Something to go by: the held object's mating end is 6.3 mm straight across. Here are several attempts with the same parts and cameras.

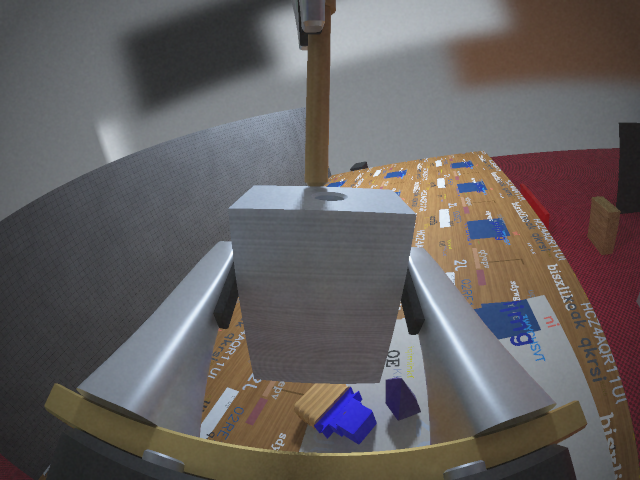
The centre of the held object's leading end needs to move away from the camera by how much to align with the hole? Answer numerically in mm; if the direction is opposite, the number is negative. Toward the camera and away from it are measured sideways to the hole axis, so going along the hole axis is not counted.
-8.9
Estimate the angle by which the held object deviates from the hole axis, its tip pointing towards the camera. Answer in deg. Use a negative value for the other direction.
8
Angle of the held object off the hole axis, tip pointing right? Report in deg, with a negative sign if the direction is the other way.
0
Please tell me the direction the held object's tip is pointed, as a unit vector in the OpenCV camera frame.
[-0.02, 0.96, 0.27]
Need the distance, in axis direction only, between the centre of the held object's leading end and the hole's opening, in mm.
0.4 mm

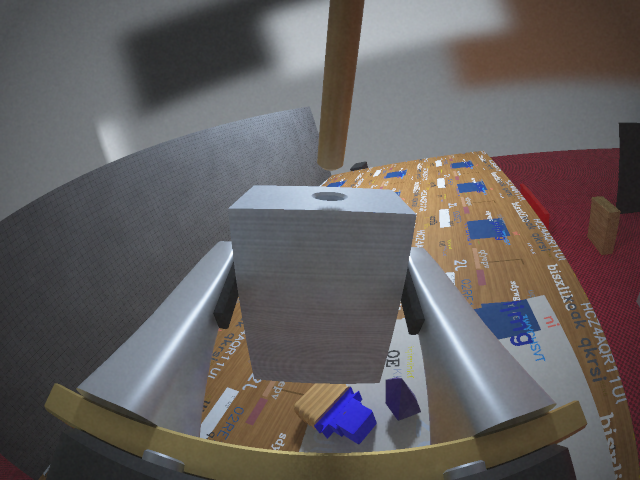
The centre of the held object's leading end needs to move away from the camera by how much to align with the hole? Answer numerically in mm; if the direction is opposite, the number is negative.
-1.9
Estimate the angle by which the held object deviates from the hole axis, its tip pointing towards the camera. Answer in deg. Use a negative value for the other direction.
-24
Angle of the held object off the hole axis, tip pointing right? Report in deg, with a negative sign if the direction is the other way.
-3
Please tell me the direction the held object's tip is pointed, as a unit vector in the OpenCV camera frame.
[-0.07, 0.67, 0.74]
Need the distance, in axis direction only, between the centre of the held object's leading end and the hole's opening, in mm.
7.0 mm

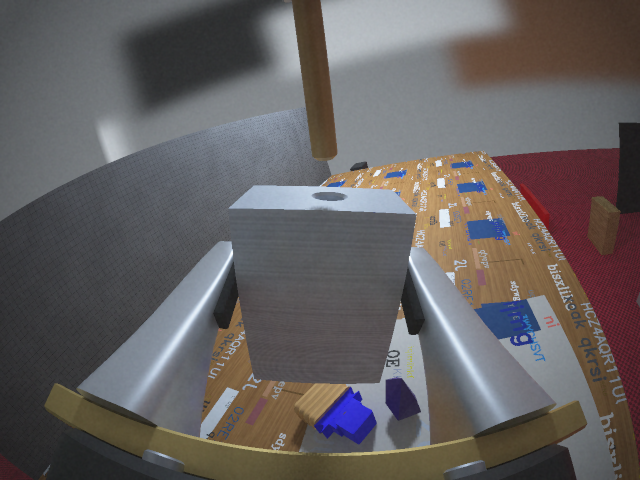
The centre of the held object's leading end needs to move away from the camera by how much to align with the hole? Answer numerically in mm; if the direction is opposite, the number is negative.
-3.8
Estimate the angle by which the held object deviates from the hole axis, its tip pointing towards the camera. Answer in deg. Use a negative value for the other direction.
-10
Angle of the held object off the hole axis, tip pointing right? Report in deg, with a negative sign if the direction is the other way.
8
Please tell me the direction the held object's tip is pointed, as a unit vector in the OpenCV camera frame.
[0.11, 0.83, 0.55]
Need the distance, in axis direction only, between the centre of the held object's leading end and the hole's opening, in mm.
8.6 mm

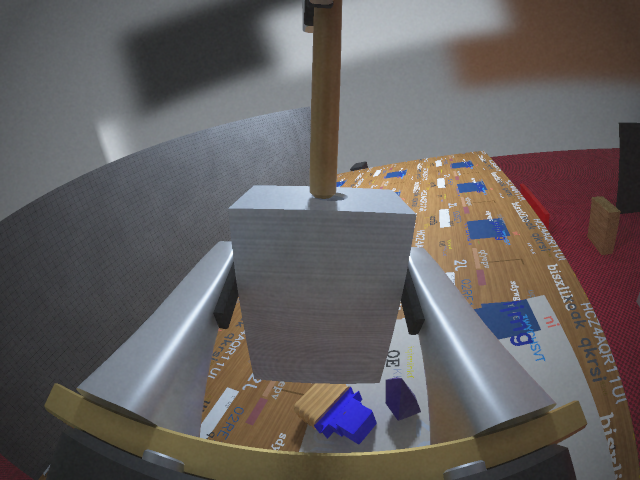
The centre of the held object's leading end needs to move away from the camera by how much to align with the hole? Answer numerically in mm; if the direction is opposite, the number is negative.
1.3
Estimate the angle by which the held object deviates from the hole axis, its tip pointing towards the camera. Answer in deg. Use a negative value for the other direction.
0
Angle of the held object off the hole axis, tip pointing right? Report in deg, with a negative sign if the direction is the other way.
0
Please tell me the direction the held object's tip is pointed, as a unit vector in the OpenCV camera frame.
[-0.03, 0.92, 0.40]
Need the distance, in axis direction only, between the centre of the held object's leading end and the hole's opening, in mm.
0.2 mm

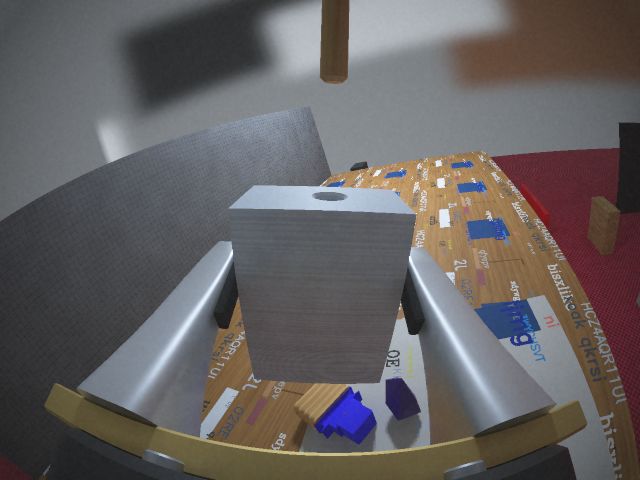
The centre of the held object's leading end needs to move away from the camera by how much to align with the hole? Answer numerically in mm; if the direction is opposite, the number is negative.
0.0
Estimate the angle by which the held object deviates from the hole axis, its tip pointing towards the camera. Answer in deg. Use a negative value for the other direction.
0
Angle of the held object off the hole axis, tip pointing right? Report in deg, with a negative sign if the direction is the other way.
0
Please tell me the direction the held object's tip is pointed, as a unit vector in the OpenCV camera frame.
[-0.03, 0.92, 0.40]
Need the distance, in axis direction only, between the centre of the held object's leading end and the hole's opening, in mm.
27.1 mm
